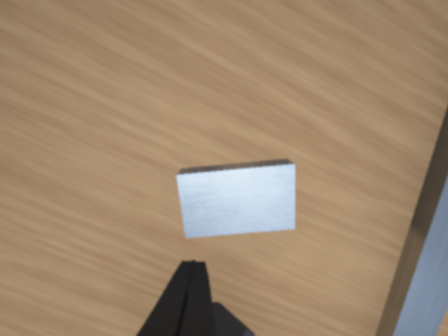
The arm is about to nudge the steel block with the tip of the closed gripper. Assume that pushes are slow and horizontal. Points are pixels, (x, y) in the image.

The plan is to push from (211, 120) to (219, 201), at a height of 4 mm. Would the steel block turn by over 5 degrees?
Yes.
